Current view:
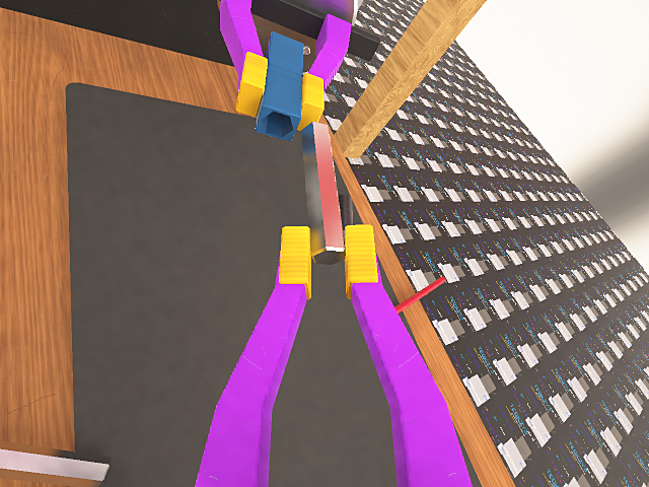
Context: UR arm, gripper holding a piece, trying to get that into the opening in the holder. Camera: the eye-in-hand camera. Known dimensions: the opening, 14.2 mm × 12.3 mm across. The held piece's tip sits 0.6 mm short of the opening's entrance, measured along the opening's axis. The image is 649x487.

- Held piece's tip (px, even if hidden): [315, 132]
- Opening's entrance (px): [277, 124]
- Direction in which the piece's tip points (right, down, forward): [-0.09, -0.86, 0.51]
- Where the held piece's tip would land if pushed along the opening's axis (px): [315, 131]
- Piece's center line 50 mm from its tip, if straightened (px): [315, 229]
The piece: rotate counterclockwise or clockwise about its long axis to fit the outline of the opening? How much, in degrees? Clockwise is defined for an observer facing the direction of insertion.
Clockwise, 1°
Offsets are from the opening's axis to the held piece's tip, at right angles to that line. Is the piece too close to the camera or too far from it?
Too far
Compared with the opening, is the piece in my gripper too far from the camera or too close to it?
It's too far from the camera.
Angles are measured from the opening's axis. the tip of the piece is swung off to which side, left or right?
left
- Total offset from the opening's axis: 16 mm
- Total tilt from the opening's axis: 4°
